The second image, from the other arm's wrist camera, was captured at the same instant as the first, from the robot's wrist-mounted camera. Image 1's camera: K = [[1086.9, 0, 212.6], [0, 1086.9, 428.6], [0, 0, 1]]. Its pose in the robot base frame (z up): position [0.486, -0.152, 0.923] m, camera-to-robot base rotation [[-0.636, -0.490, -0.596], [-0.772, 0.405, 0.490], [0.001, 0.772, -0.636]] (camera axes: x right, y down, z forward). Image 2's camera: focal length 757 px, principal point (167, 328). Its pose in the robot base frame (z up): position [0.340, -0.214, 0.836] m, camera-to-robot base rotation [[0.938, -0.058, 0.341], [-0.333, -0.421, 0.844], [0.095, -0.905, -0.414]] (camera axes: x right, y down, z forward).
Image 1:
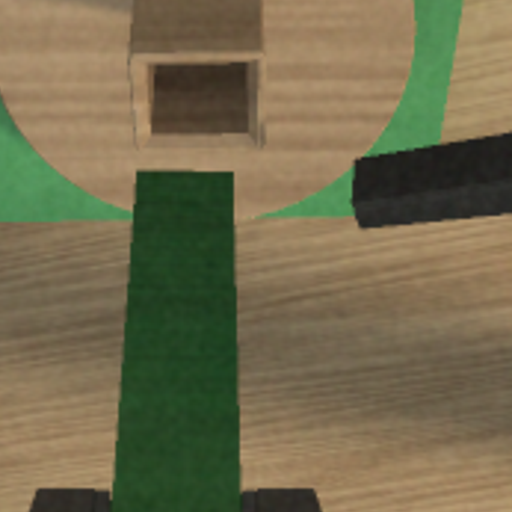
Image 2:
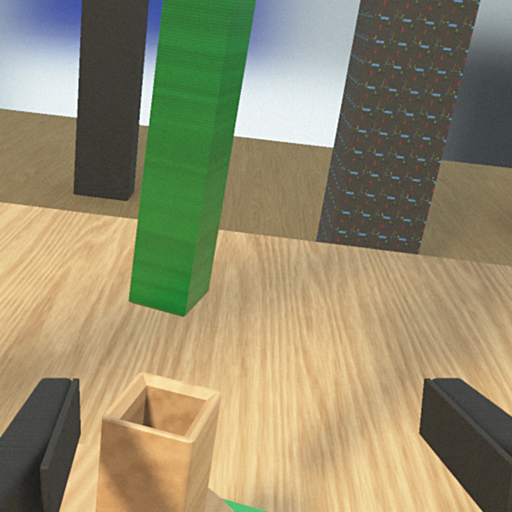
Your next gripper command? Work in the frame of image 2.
Move the grasped piece 1.4 mm to the right and 2.6 mm nearer to the camera. Then slide it straight in.
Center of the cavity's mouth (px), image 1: (198, 105)
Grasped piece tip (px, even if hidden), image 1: (185, 200)
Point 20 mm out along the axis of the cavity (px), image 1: (197, 172)
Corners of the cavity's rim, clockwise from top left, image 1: (145, 69), (248, 68), (248, 139), (150, 140)
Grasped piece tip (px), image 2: (169, 298)
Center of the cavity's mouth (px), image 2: (164, 403)
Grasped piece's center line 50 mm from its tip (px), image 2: (203, 57)
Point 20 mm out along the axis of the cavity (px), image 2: (172, 324)
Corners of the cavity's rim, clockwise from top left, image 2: (147, 378), (207, 393), (183, 431), (118, 414)
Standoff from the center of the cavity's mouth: 25.0 mm
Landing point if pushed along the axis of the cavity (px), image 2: (159, 397)
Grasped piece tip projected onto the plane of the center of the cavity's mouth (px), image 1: (187, 114)
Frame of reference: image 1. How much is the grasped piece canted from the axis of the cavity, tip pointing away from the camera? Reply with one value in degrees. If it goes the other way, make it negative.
2
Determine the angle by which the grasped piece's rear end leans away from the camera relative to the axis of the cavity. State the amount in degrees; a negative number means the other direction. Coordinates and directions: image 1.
-2
